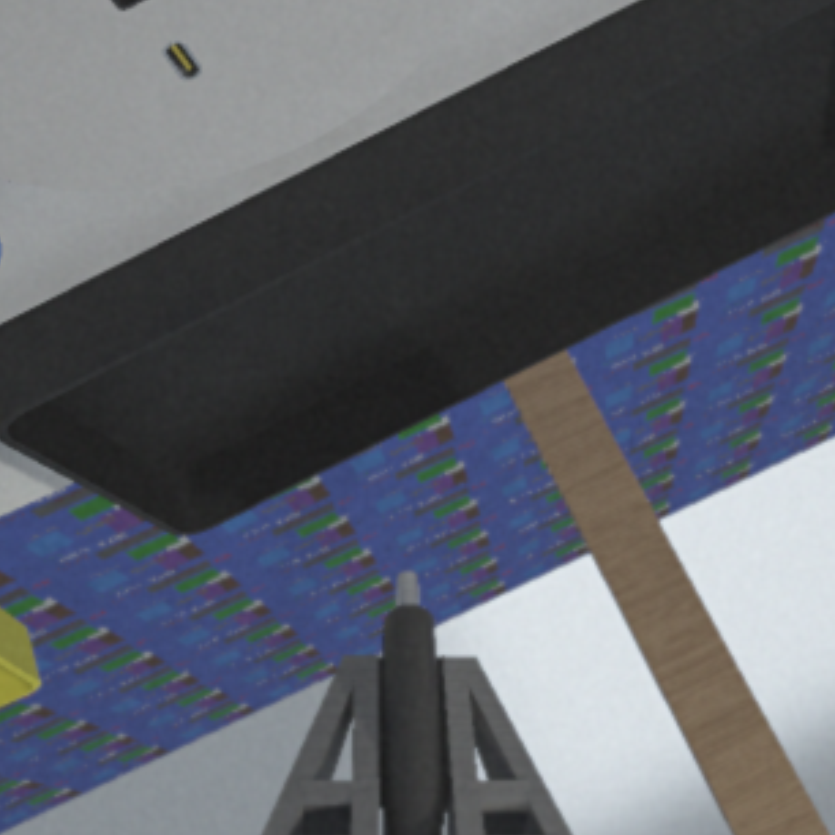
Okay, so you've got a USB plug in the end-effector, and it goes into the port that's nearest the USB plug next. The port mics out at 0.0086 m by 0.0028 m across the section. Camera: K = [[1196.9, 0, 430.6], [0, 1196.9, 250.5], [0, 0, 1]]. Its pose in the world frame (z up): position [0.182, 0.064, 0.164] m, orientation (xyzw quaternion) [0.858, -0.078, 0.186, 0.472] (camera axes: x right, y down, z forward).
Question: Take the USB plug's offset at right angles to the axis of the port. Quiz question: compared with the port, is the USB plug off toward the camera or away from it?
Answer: Away from it
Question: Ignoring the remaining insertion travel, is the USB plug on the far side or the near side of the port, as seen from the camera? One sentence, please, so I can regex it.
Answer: It is on the far side.
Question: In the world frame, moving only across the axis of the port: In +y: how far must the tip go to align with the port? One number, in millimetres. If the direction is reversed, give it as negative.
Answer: 2
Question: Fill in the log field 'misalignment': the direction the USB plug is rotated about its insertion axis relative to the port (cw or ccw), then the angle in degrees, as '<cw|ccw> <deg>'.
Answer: cw 24
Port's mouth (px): (182, 60)
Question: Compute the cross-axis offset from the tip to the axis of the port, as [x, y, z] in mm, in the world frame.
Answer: [-0.6, 2.3, 0.0]
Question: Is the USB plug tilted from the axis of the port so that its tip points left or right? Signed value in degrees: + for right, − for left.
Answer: 16
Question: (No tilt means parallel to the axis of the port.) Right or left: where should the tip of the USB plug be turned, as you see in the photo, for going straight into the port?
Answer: left
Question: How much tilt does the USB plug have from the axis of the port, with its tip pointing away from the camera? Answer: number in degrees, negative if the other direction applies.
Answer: 30
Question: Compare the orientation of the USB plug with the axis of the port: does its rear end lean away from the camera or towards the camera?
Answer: Towards
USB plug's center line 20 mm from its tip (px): (410, 734)
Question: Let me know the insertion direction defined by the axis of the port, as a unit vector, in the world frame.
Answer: [0.00, 0.00, -1.00]
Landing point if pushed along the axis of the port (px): (188, 69)
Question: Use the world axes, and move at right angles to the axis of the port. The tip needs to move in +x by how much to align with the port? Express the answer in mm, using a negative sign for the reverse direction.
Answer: -1
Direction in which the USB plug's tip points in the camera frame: [-0.04, -0.51, 0.86]
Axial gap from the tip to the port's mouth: 91 mm
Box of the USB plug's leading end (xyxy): [395, 570, 417, 617]
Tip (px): (406, 594)
